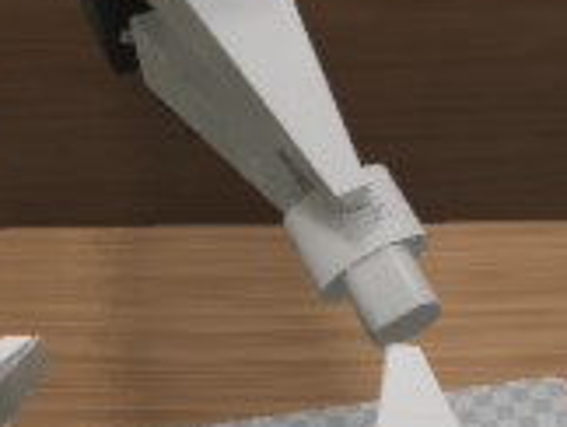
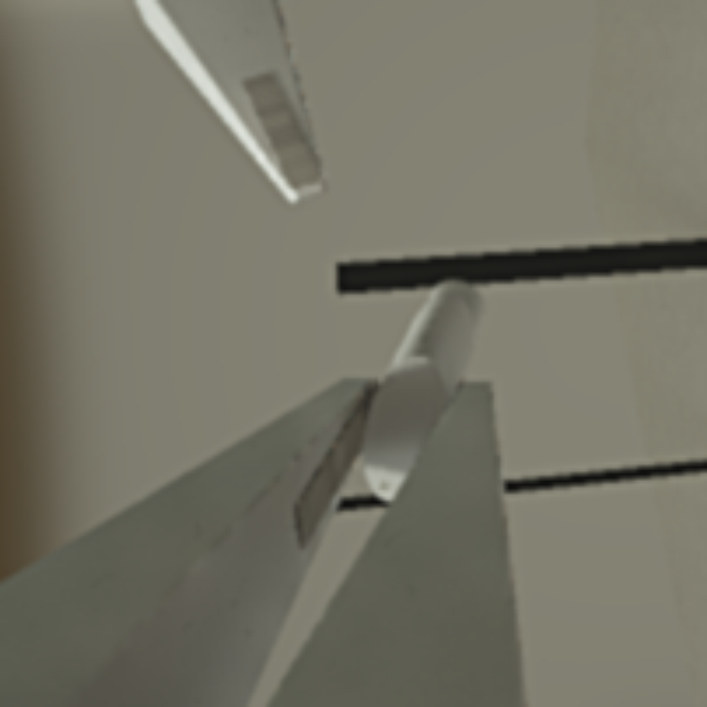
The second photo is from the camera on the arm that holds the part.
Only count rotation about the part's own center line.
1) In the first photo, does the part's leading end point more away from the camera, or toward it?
toward

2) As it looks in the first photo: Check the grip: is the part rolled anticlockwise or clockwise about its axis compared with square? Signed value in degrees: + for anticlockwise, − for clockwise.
+17.6

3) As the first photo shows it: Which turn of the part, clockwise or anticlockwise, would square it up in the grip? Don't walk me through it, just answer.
clockwise
